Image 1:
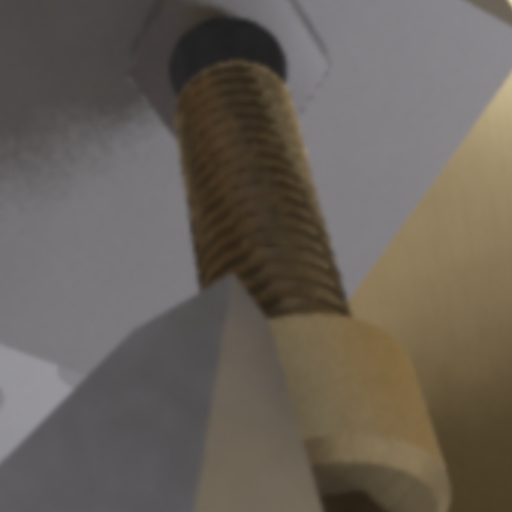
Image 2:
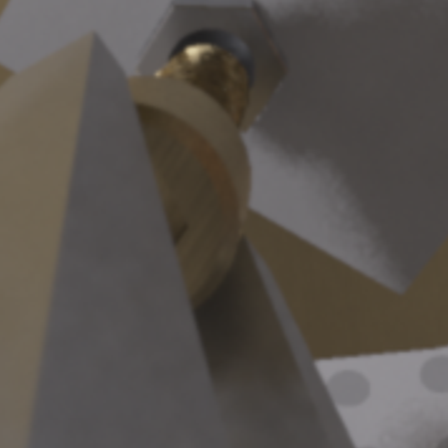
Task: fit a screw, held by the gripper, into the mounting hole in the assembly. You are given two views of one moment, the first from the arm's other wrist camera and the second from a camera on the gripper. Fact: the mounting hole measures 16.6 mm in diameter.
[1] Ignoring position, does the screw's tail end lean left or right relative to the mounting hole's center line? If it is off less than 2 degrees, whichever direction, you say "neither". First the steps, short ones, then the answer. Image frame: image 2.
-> Leading end at (206, 88)
30 mm back along its center line: (176, 133)
If it were straight, that would be at (196, 167)
The difference has a component of 23.3 px left
At about 7.03 px/mm, that's 23.3 / 7.03 = 3.3 mm
Its tail end leans asin(3.3 / 30) = 6° that way, so its leading end points right
Answer: Left
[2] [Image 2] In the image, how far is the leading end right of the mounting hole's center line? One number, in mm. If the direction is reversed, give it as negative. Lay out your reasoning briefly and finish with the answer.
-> Leading end at (206, 88), mounting hole at (211, 71)
Gap along the axis ≈ 10.3 mm
Pushed straight in, it lands at (208, 67)
Its miss has a component of 2.6 px left
Scale that way ≈ 5.4 px/mm
Offset = 2.6 / 5.4 = 0.5 mm
Answer: -0.5
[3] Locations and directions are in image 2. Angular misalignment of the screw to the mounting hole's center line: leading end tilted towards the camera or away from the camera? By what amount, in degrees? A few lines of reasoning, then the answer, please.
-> Leading end at (206, 88)
30 mm back along its center line: (176, 133)
If it were straight, that would be at (196, 167)
The difference has a component of 29.4 px towards the camera
At about 6.42 px/mm, that's 29.4 / 6.42 = 4.6 mm
Its tail end leans asin(4.6 / 30) = 9° that way, so its leading end points away from the camera
Answer: Away, 9 degrees
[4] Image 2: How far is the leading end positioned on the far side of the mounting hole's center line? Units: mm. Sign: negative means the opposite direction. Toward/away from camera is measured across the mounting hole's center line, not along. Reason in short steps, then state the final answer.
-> Image 2: leading end at (206, 88), mounting hole at (211, 71)
Image 1: leading end at (233, 108), mounting hole at (228, 71)
Let g be the gap along the axis, d the offset away from image 2's camera, and s the offset to the right in image 2
s ≈ -0.5 mm
In image 2 it looks 3.1 mm out along the axis: 0.36 g + 0.93 d = 3.1
In image 1 it looks 4.9 mm out along the axis: 0.42 g - 0.9 d - 0.08 s = 4.9
Solving: g = 10.2 mm, d = -0.6 mm
Answer: -0.6
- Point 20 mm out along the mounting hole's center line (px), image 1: (231, 140)
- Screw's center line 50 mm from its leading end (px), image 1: (294, 407)
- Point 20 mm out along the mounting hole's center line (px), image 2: (205, 114)
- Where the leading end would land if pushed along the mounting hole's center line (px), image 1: (231, 75)
